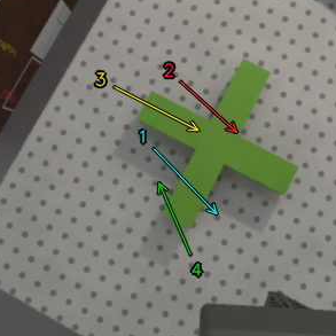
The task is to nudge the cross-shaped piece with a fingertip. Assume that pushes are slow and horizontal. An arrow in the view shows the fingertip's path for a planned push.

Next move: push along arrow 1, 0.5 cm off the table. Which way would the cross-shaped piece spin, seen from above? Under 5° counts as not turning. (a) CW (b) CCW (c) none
b
